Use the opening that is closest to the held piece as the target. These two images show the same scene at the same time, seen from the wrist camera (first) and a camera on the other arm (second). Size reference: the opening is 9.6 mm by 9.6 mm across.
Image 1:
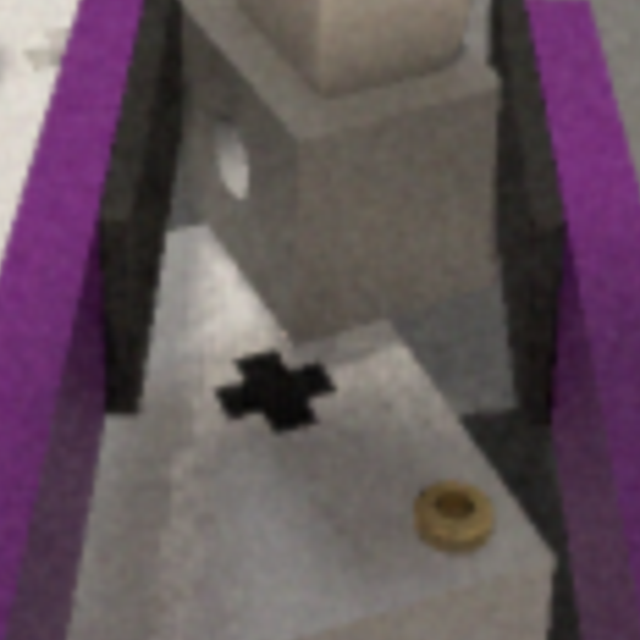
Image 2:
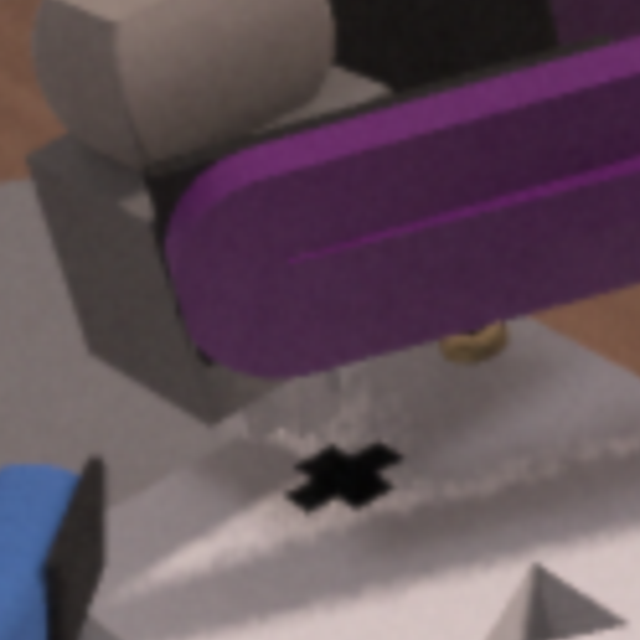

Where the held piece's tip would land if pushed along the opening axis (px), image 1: (327, 367)
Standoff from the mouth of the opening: 4.9 mm

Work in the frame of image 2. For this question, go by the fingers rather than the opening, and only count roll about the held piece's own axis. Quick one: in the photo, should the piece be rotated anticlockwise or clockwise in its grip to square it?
It should be rotated clockwise in its grip.

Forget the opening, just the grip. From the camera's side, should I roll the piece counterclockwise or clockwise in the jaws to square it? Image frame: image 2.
clockwise

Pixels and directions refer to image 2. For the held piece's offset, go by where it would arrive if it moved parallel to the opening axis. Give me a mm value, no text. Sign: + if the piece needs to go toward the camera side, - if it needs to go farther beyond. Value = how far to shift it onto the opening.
4.2

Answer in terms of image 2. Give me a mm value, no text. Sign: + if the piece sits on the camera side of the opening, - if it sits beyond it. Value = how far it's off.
-4.2
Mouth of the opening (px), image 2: (344, 476)

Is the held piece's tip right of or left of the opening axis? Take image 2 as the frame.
Left

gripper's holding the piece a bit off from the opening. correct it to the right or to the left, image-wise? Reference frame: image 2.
to the right
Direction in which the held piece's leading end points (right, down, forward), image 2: [0.20, 0.79, 0.59]
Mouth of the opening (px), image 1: (275, 390)
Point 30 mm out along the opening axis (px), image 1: (283, 71)
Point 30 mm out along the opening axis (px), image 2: (250, 151)
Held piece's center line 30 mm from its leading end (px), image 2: (192, 79)
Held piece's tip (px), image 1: (329, 318)
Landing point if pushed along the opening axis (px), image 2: (300, 459)
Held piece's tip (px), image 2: (285, 410)
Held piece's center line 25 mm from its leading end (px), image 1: (336, 55)
